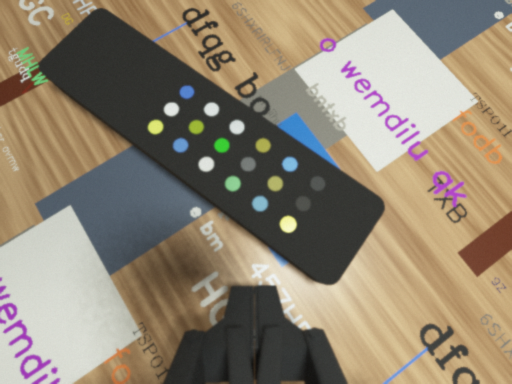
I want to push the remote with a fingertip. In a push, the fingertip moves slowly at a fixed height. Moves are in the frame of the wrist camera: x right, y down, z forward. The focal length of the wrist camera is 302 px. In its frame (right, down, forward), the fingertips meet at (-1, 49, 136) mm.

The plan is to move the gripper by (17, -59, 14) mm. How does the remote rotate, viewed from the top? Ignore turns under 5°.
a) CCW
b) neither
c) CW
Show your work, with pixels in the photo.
The push goes from (254, 300) to (289, 171).
In the photo, it goes mostly up.
The center of mass is at (205, 139).
The push's line passes right of the center of mass.
Pushing up, right of the center of mass, turns it counterclockwise.
Answer: a

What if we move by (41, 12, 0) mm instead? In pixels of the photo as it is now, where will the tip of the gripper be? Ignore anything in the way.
(343, 326)
